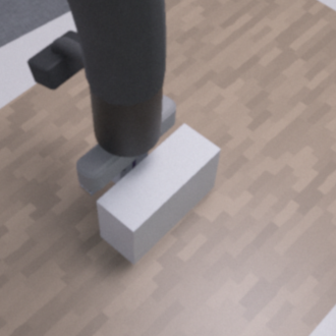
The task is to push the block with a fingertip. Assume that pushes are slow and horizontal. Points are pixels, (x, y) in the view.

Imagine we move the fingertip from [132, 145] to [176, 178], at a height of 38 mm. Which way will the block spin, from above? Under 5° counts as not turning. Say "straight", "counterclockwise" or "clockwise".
clockwise

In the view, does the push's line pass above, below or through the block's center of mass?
Above it

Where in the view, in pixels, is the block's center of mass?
[159, 193]

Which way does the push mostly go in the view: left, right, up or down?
right
